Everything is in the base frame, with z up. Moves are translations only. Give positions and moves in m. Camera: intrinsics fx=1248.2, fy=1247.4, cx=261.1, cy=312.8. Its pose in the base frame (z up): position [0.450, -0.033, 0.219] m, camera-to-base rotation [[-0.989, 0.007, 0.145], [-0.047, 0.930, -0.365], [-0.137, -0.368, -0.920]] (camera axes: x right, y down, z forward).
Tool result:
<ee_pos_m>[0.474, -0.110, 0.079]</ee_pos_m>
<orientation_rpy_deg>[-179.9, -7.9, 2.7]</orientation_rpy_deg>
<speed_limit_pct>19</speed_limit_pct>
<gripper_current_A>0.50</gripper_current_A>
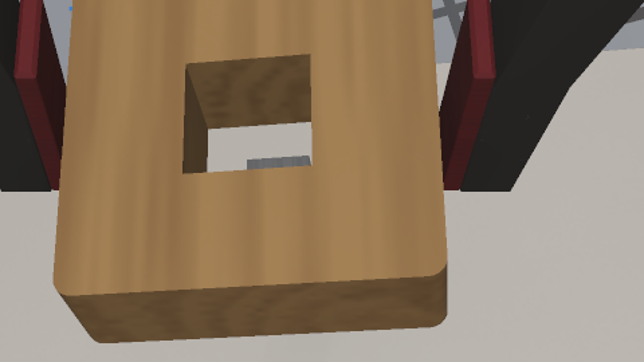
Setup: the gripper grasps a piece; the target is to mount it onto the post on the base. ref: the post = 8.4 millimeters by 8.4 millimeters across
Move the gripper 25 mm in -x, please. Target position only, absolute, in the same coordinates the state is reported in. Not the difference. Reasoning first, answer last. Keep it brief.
Now at [0.474, -0.110, 0.079]
Move by [-0.025, 0.000, 0.000]
x: 0.474 - 0.025 = 0.449
y: -0.110 + 0.000 = -0.110
z: 0.079 + 0.000 = 0.079
=> [0.449, -0.110, 0.079]
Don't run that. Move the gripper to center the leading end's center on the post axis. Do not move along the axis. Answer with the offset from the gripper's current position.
[-0.002, 0.000, 0.000]
